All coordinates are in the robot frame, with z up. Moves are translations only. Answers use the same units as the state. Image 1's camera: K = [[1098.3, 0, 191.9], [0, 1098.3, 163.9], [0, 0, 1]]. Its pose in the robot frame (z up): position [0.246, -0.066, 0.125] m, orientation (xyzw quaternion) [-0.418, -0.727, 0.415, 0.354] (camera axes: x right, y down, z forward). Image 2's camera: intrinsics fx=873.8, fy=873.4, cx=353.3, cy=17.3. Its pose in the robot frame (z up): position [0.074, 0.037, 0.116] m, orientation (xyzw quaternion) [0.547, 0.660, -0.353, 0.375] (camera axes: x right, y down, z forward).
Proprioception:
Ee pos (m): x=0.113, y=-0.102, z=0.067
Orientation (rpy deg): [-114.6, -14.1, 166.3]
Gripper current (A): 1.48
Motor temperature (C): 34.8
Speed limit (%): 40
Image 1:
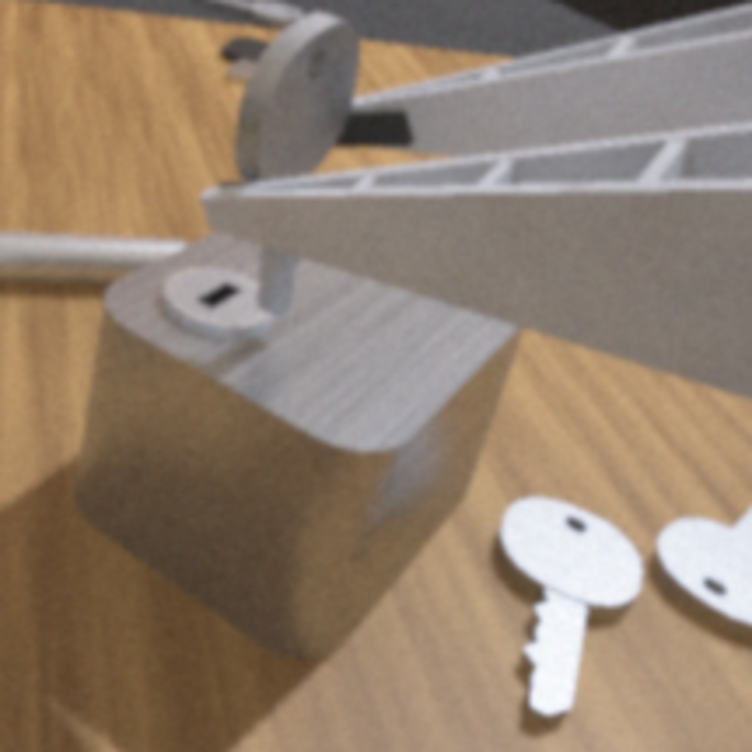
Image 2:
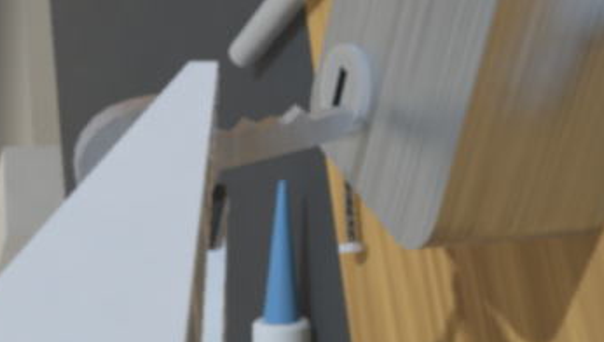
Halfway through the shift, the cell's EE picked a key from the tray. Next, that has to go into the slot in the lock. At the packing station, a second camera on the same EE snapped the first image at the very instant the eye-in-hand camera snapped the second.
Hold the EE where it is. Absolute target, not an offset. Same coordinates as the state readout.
x=0.113, y=-0.102, z=0.067

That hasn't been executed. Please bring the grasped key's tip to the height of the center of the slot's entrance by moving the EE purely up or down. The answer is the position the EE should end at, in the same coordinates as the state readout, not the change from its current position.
x=0.113, y=-0.102, z=0.065
